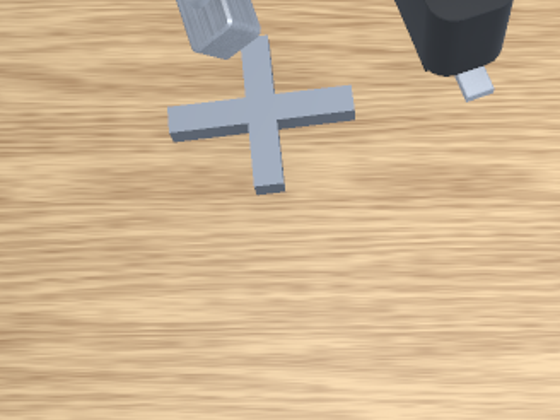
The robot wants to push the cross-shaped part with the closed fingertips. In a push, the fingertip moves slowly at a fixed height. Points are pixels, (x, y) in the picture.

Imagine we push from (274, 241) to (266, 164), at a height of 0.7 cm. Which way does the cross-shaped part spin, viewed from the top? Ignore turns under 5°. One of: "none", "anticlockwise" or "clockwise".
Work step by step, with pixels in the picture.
In the picture, it goes mostly up.
The center of mass is at (262, 113).
The push's line passes through the center of mass.
Pushing up, through the center of mass, slides it with almost no turn.
Answer: none
